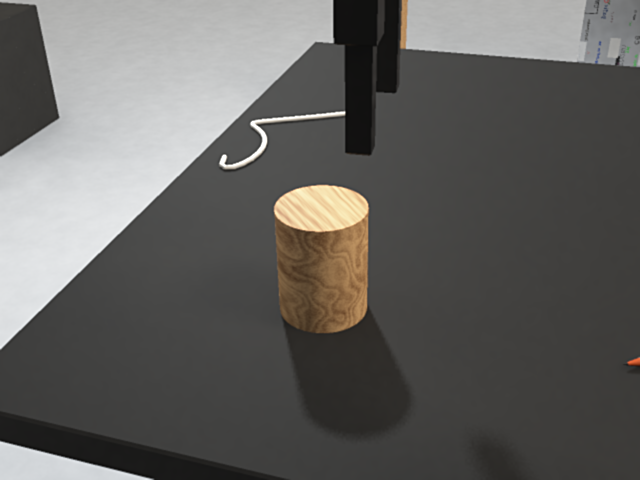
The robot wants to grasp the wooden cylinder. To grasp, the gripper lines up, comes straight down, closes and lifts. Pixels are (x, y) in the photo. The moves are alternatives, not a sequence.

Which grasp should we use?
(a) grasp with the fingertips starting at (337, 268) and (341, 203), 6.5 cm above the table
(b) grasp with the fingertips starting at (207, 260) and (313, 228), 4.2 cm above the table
(a)

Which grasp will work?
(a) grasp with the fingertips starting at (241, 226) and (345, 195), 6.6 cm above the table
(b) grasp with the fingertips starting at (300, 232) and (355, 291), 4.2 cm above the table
(b)

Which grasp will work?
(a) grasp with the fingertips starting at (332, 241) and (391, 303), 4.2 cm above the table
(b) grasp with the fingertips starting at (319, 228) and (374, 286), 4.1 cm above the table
(b)

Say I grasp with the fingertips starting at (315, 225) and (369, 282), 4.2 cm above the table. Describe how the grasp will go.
It's held firmly, and lifts cleanly.

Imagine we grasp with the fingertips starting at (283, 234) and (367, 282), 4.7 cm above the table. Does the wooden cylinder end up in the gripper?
Yes.

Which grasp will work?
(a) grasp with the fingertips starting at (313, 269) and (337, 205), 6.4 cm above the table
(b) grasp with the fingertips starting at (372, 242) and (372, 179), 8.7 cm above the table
(a)
